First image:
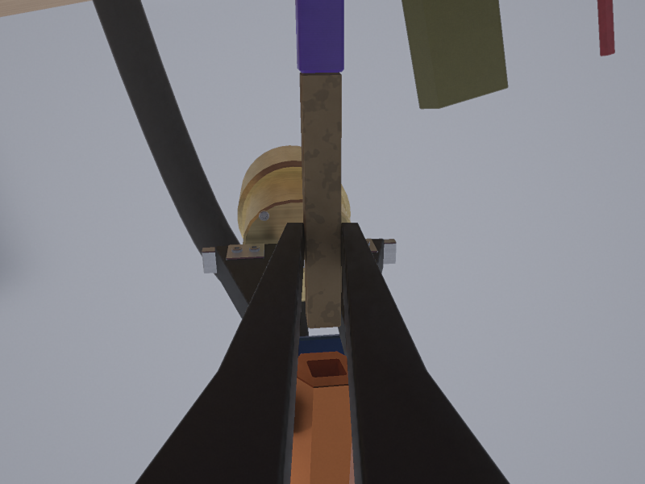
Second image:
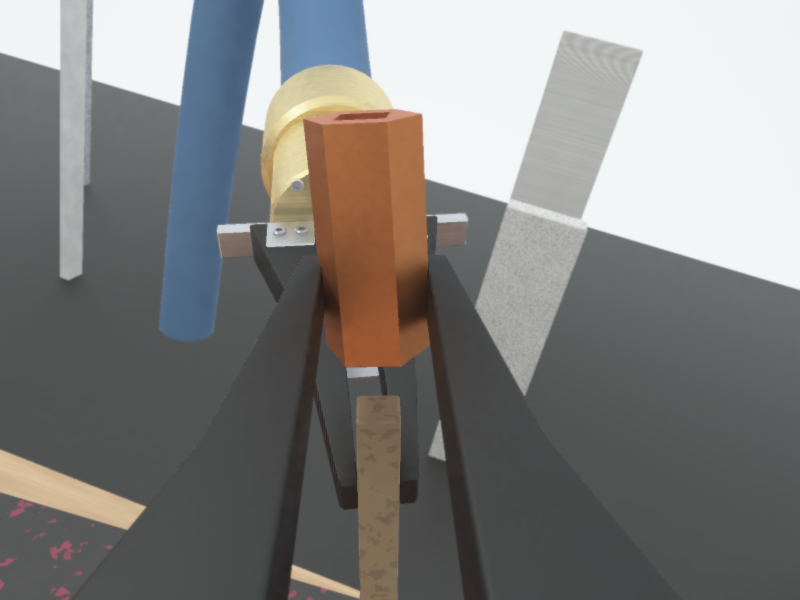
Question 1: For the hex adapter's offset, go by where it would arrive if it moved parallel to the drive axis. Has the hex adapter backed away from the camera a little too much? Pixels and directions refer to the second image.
Yes
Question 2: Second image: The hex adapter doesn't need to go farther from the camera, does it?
No, it doesn't.
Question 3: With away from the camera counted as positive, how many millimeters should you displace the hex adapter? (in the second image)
-7.4 mm
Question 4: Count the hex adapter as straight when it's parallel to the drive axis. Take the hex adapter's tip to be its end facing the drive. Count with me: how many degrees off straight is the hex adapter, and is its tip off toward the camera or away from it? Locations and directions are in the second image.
7 degrees, toward the camera.
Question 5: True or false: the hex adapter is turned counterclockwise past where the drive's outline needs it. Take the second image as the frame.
False
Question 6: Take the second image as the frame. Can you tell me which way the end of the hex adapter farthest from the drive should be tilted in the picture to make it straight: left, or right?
Right
